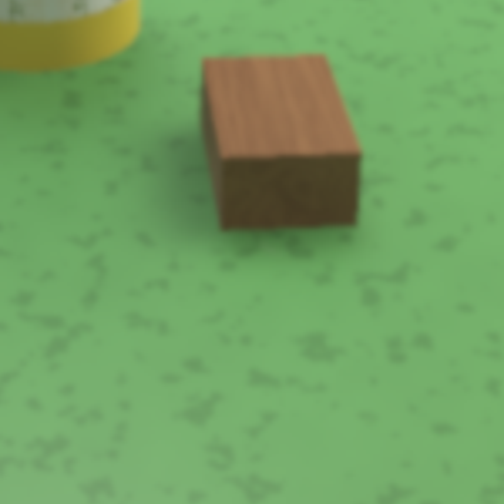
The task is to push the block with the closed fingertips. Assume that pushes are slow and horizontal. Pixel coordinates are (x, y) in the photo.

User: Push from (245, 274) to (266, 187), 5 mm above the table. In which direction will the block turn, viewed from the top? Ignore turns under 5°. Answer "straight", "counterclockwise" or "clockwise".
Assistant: straight
